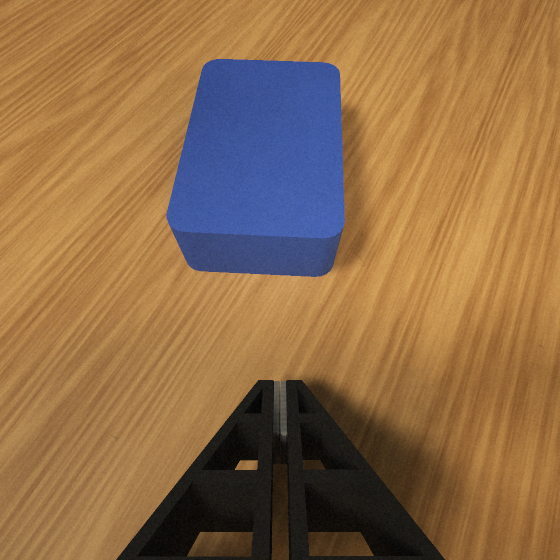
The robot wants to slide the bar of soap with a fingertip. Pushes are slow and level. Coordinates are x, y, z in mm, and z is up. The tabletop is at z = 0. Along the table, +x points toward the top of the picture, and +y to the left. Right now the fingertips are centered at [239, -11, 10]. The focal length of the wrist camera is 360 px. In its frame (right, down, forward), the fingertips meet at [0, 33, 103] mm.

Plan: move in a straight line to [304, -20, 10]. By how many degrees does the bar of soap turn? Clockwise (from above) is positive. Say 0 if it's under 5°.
-10

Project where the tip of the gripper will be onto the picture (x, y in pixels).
[303, 210]

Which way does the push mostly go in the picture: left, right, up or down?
up

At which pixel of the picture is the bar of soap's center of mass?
[265, 161]

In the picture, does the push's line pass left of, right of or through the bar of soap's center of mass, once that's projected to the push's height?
Right of it

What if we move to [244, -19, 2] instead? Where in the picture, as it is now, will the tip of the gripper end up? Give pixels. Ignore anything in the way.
[307, 379]
